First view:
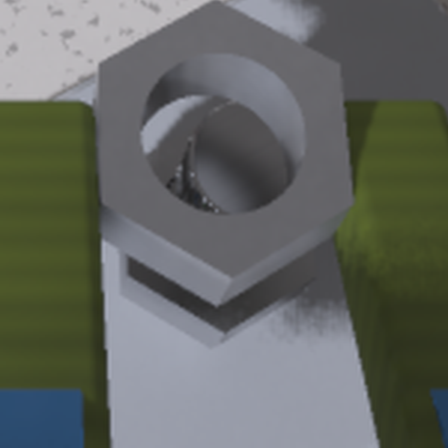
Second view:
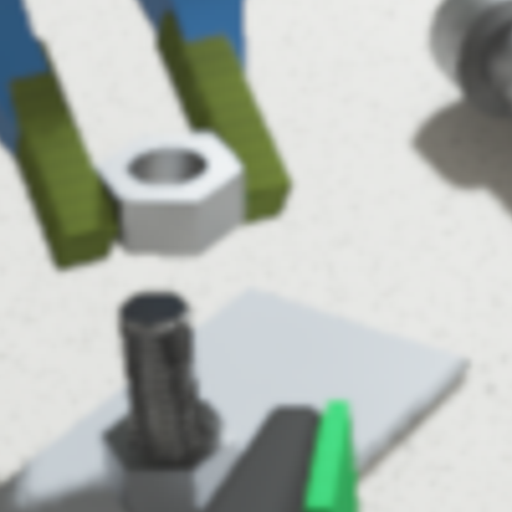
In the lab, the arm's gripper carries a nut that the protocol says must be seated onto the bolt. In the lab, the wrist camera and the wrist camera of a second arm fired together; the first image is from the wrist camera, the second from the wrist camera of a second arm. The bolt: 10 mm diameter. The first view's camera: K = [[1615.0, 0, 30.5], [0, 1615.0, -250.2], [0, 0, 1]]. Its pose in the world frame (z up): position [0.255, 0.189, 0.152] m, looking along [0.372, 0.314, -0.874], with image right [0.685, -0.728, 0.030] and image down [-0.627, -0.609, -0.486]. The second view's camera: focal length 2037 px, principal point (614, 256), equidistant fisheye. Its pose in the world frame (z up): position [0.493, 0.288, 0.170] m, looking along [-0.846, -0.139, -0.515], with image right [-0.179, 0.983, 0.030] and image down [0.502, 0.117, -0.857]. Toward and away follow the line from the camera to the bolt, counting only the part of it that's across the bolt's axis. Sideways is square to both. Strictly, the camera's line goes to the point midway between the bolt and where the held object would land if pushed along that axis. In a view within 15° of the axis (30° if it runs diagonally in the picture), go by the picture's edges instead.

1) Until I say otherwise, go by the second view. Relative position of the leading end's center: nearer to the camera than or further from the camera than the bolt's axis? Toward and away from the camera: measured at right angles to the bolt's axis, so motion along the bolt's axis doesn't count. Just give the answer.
Further

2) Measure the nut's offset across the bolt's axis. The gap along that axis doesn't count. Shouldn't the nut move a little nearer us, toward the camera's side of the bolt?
Yes
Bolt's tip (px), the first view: (253, 159)
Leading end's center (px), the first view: (209, 169)
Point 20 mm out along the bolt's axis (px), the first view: (300, 77)
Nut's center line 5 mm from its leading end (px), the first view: (217, 148)
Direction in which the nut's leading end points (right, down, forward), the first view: [-0.01, 0.51, 0.86]
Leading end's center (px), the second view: (171, 225)
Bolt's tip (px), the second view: (153, 307)
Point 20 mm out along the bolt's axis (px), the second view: (139, 168)
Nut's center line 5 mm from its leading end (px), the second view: (169, 190)
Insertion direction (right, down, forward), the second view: [-0.03, 0.86, 0.51]
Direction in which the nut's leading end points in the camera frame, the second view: [-0.06, 0.85, 0.53]
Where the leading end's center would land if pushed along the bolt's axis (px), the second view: (177, 286)
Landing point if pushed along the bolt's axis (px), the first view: (193, 201)
